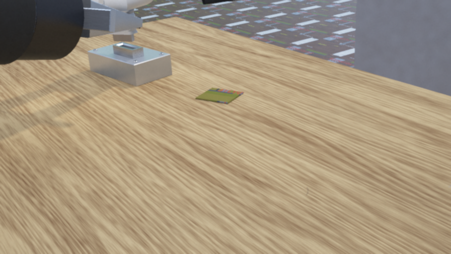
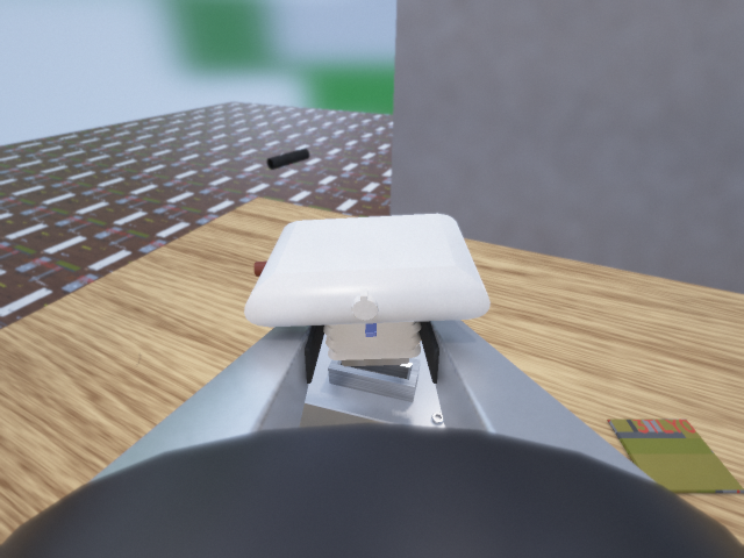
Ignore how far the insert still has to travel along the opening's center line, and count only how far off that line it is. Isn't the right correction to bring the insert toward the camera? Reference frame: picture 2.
No
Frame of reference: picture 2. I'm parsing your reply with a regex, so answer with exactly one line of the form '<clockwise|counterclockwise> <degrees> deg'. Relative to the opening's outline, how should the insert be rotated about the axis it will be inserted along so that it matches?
clockwise 15 deg
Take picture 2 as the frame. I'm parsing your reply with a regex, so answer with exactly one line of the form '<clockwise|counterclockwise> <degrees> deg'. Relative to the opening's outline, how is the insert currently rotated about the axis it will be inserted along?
counterclockwise 15 deg
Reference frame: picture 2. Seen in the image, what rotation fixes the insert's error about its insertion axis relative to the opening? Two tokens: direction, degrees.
clockwise 15
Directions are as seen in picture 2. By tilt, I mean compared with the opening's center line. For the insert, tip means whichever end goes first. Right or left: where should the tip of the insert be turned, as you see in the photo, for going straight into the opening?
left
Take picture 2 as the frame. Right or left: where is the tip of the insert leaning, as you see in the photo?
right
